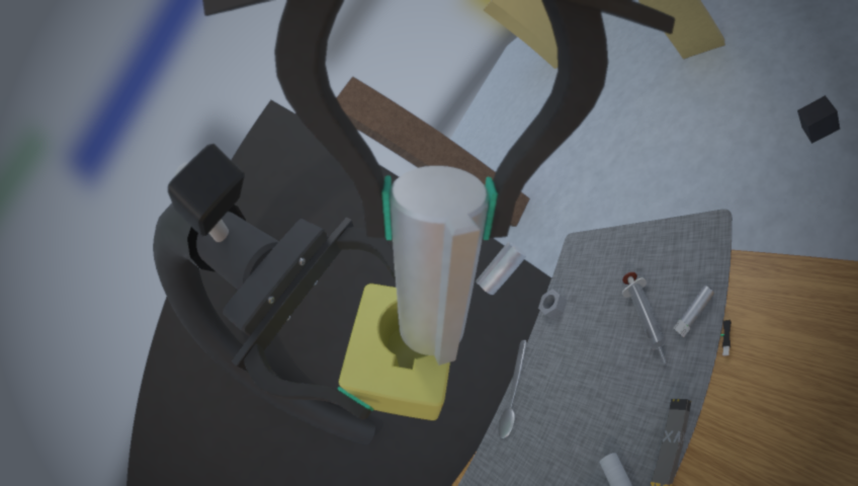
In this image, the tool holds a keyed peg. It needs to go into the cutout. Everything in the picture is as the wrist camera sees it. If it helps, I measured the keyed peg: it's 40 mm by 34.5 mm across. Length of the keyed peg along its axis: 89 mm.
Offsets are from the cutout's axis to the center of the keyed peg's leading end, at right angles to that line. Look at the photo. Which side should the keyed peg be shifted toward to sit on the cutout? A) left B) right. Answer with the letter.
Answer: A

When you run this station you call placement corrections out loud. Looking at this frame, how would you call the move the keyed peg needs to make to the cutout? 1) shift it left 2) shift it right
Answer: 1

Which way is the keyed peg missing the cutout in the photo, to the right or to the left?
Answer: It's missing it to the right.

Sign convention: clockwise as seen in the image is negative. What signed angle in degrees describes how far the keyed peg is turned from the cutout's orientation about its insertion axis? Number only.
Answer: 28

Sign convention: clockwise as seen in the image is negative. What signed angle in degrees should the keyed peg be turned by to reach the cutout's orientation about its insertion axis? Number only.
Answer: -28

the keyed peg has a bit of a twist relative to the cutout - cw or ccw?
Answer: ccw

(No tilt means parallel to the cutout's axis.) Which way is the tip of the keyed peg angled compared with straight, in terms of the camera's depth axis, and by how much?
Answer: Toward the camera, 11°

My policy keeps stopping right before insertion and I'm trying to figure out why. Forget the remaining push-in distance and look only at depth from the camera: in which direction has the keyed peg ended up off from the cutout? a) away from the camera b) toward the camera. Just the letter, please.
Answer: b
